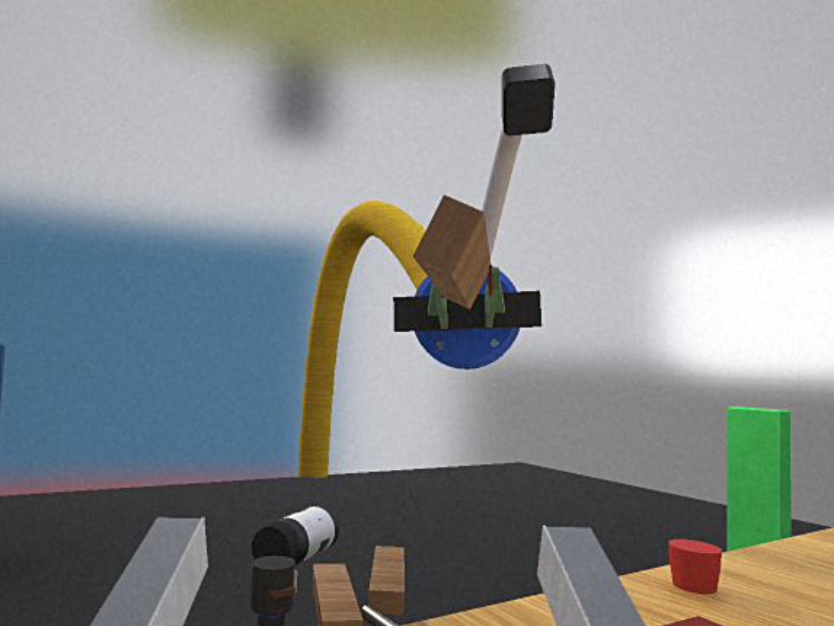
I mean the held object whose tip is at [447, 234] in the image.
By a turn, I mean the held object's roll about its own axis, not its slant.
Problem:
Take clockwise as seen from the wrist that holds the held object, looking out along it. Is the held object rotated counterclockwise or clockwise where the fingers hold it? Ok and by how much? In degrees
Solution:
29° counterclockwise
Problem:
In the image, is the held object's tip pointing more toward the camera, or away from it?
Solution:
Toward
